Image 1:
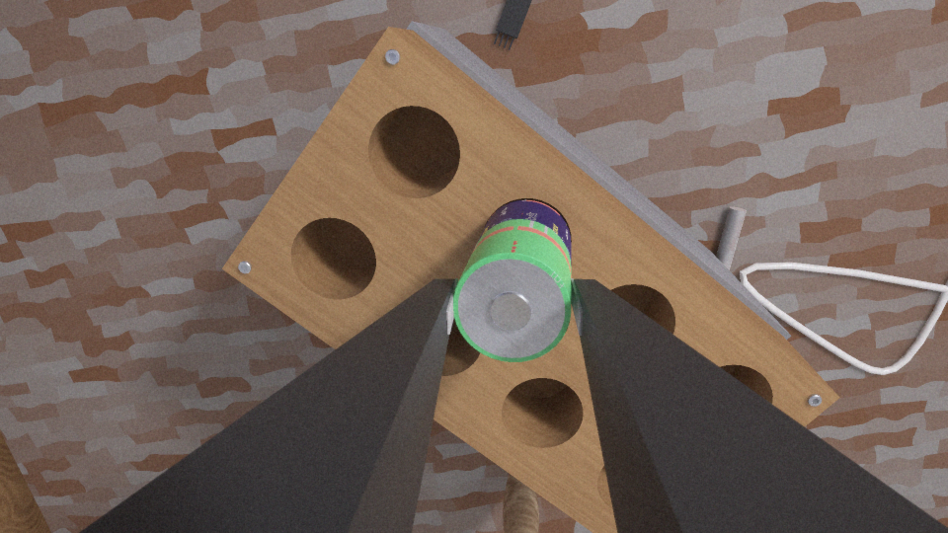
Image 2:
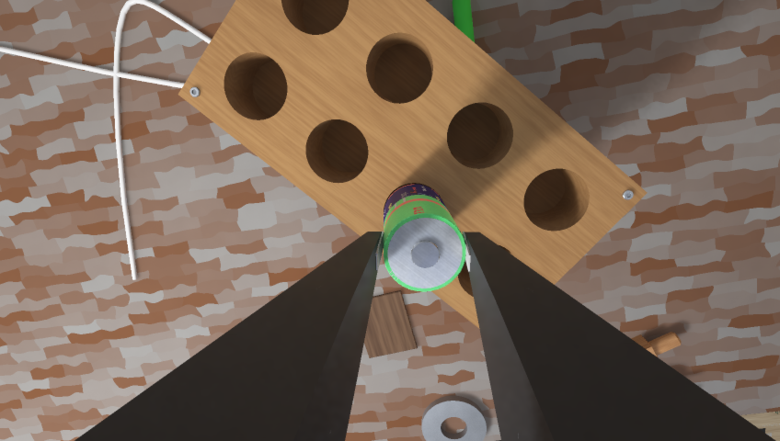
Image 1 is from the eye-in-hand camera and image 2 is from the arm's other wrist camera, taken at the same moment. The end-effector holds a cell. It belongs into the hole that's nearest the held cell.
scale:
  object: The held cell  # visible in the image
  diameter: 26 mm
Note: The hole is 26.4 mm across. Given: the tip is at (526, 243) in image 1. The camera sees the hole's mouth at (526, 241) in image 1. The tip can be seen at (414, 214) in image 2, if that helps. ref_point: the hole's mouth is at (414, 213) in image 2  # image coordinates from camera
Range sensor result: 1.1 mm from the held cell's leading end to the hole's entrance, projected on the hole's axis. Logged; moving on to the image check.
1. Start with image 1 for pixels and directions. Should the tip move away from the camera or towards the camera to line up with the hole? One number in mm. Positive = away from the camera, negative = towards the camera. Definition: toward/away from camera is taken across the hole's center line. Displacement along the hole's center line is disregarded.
0.0
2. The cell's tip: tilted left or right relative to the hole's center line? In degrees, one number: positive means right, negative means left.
5
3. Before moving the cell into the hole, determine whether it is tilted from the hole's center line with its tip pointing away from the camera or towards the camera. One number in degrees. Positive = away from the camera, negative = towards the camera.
1
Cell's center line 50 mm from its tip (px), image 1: (510, 309)
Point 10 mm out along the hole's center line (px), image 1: (527, 252)
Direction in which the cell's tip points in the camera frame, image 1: [0.16, -0.32, 0.93]
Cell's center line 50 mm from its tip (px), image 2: (425, 253)
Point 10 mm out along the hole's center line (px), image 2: (413, 219)
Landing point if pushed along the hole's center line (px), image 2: (414, 213)
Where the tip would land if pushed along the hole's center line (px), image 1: (526, 241)
